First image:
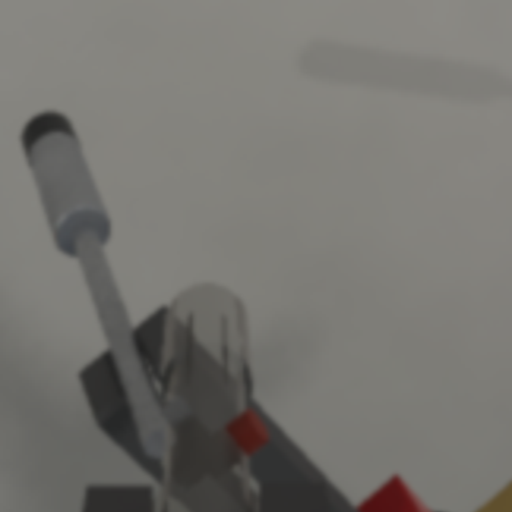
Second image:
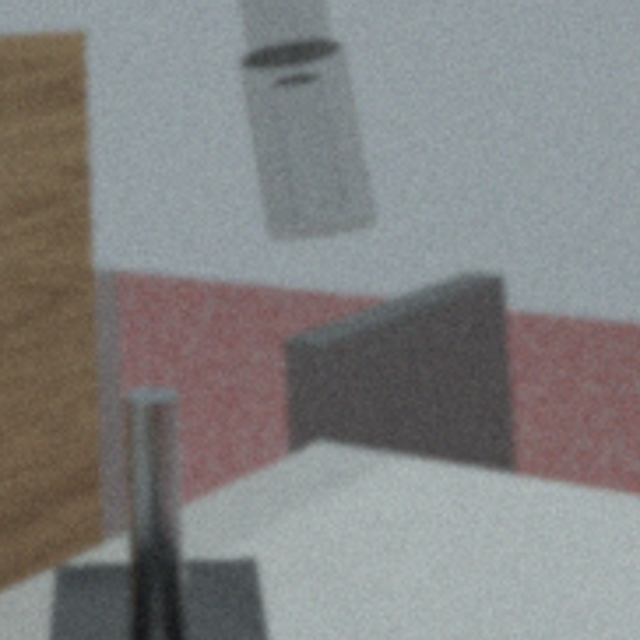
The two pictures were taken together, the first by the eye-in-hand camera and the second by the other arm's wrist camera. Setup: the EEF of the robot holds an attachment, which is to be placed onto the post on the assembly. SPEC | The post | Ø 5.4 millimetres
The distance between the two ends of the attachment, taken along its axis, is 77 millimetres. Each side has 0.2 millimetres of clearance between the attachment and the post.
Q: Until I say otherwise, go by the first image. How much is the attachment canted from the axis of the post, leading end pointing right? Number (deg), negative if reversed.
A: 11
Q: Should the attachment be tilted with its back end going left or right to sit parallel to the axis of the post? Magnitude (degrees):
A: 11° right
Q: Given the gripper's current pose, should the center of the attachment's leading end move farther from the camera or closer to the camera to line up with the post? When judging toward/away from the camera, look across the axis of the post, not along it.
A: farther
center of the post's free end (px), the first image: (160,443)
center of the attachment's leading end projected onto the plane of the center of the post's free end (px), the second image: (327,332)
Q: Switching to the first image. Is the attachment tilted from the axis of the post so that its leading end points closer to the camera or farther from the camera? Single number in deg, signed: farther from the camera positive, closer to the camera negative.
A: 16
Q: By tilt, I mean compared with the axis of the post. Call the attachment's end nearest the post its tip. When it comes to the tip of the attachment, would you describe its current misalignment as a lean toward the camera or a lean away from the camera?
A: Away
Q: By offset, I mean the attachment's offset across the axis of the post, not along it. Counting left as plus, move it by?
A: 13.9 mm
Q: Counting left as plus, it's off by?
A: -13.9 mm
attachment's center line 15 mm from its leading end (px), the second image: (300,104)
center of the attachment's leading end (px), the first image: (206,322)
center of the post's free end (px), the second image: (151,394)
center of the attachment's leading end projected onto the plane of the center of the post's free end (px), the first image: (187,281)
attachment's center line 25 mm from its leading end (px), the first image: (206,400)
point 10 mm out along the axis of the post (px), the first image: (175,485)
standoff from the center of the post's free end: 11.5 mm
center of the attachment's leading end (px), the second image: (323,231)
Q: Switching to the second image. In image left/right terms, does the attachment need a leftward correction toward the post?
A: Yes
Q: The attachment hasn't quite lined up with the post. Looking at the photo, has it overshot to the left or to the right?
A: It has overshot to the right.
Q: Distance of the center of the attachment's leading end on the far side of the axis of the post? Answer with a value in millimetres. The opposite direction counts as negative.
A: 22.9
